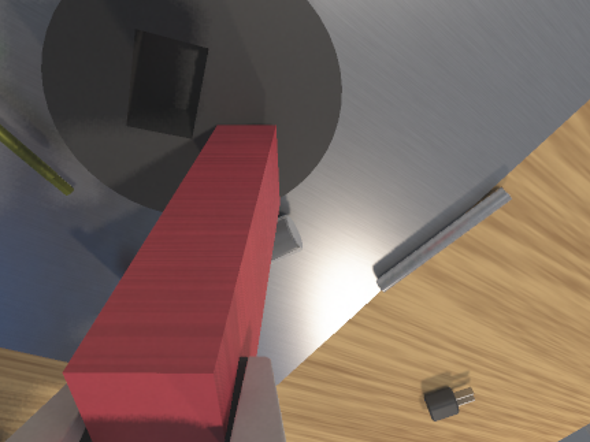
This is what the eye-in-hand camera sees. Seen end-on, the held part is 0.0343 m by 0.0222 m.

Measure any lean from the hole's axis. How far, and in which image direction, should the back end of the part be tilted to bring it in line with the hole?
11° to the right

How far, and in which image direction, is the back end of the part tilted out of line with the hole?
11° to the left

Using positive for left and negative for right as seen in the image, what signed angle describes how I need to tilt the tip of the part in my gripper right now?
11°

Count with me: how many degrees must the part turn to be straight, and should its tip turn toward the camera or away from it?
5 degrees, toward the camera.

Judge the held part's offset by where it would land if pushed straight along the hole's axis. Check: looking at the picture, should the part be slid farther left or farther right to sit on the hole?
Farther left

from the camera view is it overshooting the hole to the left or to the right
to the right

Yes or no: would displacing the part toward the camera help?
Yes

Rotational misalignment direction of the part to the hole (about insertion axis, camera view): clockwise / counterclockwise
counterclockwise
